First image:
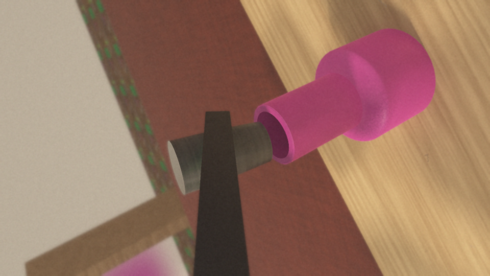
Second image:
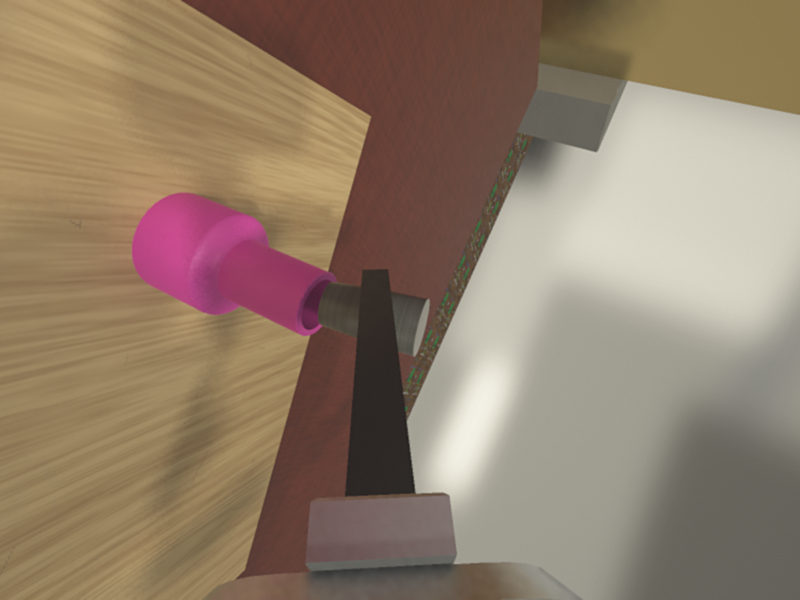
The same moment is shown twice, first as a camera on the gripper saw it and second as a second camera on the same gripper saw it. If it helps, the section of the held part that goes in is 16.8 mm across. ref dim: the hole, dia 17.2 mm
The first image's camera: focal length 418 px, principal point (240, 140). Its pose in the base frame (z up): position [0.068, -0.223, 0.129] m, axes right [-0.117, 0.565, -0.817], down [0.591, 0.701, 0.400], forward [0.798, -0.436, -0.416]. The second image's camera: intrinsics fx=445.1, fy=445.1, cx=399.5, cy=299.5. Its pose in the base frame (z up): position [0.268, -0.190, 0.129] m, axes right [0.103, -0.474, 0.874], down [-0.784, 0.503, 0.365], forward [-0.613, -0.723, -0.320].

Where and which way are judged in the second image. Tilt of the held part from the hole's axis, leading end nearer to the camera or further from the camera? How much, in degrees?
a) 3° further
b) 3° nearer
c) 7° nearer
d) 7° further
c

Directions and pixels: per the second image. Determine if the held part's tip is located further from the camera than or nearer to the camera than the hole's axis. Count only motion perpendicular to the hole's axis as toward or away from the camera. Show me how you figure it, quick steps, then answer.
The second image: leading end at (327, 303), hole at (318, 304)
The first image: leading end at (263, 141), hole at (272, 135)
Let g be the gap along the axis, d the offset away from the second image's camera, and s the offset downward in the second image
s ≈ -1.5 mm
In the second image it looks 2.4 mm out along the axis: 0.88 g + 0.47 d = 2.4
In the first image it looks 0.6 mm across the axis (down is positive): -0.95 d + 0.31 s = 0.6
Solving: g = 3.3 mm, d = -1.1 mm
So: nearer

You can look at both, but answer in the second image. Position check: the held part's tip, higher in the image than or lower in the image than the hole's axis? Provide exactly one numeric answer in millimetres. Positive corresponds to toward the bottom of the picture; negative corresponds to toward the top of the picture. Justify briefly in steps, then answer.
Leading end at (327, 303), hole at (318, 304)
Gap along the axis ≈ 3.3 mm
Pushed straight in, it lands at (319, 299)
Its miss has a component of 4.9 px toward the top of the picture
Scale that way ≈ 3.18 px/mm
Offset = 4.9 / 3.18 = 1.5 mm
So: -1.5

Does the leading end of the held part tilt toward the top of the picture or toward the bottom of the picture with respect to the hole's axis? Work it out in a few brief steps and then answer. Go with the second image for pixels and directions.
Leading end at (327, 303)
30 mm back along its center line: (420, 327)
If it were straight, that would be at (412, 341)
The difference has a component of 16.5 px toward the top of the picture
At about 3.39 px/mm, that's 16.5 / 3.39 = 4.9 mm
Its back end leans asin(4.9 / 30) = 9° that way, so its leading end points toward the bottom of the picture
So: down

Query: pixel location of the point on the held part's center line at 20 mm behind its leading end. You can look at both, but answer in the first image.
(207, 158)

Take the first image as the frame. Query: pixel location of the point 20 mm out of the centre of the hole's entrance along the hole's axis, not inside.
(222, 160)

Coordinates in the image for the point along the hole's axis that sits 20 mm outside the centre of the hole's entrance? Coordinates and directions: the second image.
(372, 329)

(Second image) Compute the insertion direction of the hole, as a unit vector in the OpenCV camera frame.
[-0.87, -0.36, 0.32]

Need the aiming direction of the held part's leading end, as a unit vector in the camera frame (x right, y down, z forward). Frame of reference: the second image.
[-0.95, -0.23, 0.19]

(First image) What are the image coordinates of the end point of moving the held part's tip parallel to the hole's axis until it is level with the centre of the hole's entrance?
(270, 137)
